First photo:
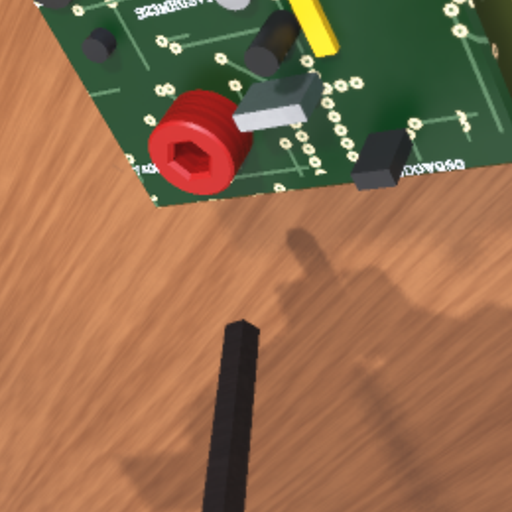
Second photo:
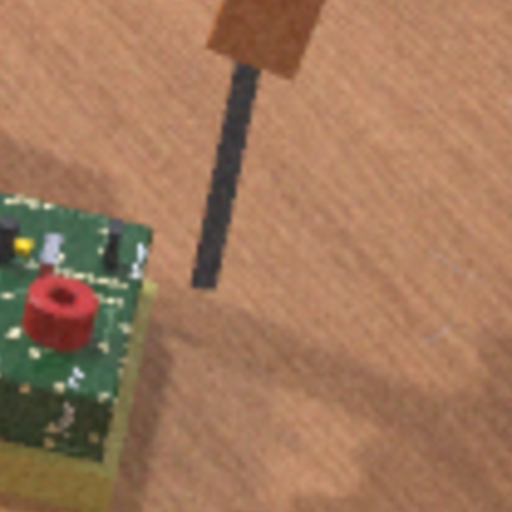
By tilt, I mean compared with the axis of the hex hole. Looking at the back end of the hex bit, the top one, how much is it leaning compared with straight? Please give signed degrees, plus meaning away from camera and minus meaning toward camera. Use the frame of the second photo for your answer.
+20°
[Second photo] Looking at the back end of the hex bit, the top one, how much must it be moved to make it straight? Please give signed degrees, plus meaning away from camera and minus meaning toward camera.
-20°
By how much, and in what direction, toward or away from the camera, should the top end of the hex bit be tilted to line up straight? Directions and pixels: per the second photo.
20° toward the camera
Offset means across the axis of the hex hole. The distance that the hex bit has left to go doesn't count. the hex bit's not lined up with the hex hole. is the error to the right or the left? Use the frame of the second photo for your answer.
to the right
